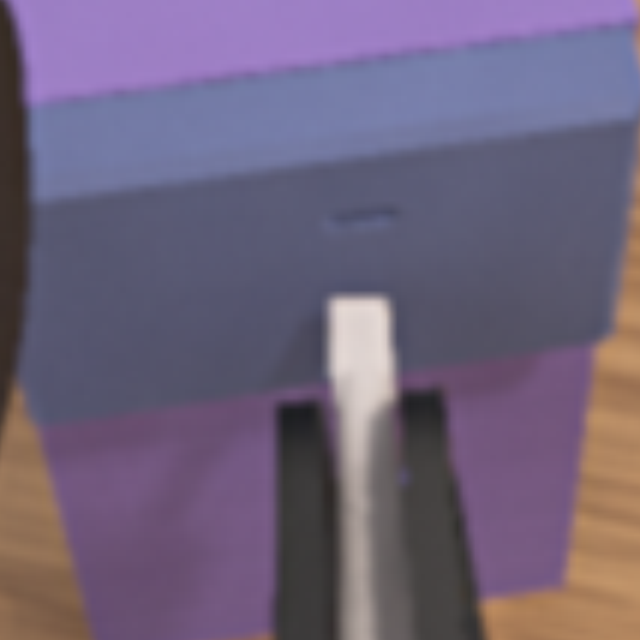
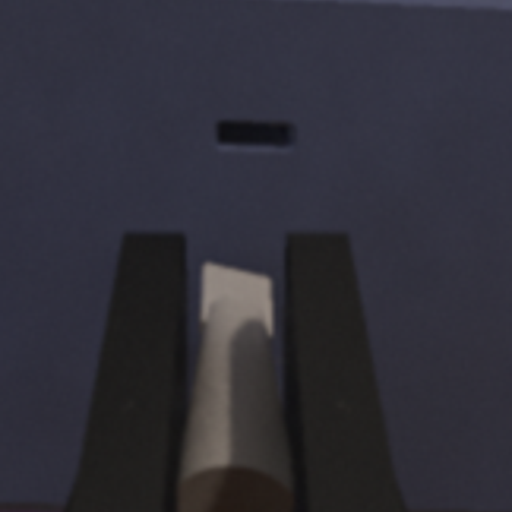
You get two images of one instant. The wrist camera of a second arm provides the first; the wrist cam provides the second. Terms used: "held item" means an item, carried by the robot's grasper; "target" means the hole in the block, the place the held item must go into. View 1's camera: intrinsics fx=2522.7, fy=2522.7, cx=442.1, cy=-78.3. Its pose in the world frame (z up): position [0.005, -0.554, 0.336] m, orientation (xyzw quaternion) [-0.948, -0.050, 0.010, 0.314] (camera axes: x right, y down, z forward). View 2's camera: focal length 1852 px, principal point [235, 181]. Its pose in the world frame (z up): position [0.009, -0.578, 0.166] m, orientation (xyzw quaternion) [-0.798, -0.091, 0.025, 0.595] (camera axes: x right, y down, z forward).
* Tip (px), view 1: [357, 301]
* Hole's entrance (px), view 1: [362, 219]
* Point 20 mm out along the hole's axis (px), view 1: [395, 408]
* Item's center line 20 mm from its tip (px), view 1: [370, 495]
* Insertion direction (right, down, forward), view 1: [-0.17, -0.79, 0.59]
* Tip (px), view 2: [235, 277]
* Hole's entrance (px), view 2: [255, 136]
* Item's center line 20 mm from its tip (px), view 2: [235, 388]
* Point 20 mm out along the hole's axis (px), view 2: [284, 212]
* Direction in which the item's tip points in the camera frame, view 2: [0.00, -0.36, 0.93]
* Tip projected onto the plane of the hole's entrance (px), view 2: [232, 266]
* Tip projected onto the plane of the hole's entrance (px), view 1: [354, 278]
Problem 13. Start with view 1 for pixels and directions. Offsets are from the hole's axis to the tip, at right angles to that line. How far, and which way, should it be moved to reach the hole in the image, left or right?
1.8 mm right
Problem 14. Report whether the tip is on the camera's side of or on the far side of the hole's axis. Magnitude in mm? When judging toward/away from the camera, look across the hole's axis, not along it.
11.3 mm to the far side
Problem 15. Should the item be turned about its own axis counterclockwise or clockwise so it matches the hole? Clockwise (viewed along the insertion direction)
Counterclockwise
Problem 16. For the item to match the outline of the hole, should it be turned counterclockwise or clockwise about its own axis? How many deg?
10° counterclockwise
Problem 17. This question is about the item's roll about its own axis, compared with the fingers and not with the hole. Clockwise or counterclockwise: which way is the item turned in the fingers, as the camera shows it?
clockwise
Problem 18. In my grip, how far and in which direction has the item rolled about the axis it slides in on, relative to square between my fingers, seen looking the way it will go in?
15° clockwise
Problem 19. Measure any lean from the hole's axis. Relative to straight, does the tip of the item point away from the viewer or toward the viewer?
toward
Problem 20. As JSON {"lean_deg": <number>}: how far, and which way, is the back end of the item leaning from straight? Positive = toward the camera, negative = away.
{"lean_deg": -4}
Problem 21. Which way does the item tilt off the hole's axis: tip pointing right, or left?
Right
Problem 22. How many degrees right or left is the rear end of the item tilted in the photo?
5° left.
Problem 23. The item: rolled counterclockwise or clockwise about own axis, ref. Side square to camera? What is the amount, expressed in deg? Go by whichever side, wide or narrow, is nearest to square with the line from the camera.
Can't tell exactly from this view: probably between 30° clockwise and 18° counterclockwise. A closer look or another angle would help.
